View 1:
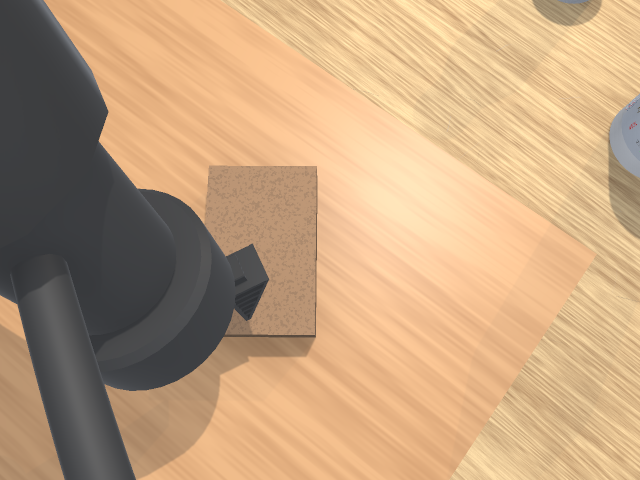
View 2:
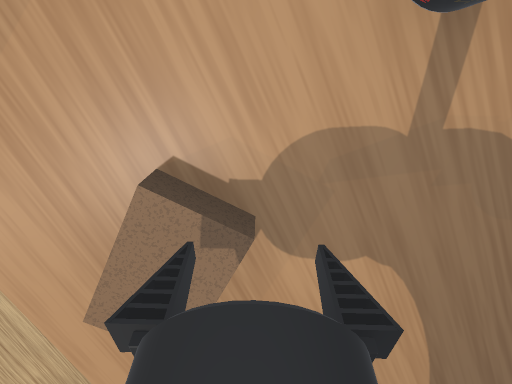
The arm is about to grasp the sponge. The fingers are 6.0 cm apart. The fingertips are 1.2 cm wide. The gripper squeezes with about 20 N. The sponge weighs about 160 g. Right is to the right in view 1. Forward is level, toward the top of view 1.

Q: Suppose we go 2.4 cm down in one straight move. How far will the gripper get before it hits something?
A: About 1.3 cm
